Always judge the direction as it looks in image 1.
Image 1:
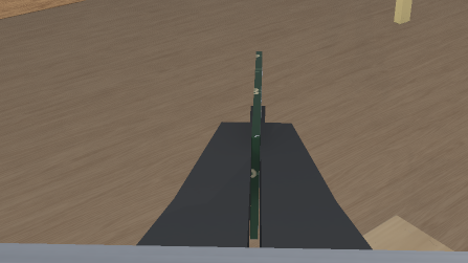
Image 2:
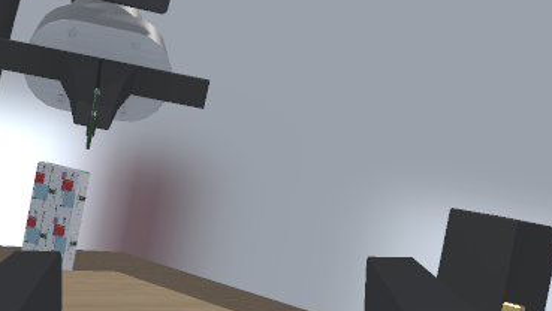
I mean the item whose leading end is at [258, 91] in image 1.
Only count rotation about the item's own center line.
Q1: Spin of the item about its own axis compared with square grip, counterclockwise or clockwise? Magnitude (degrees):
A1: 0°
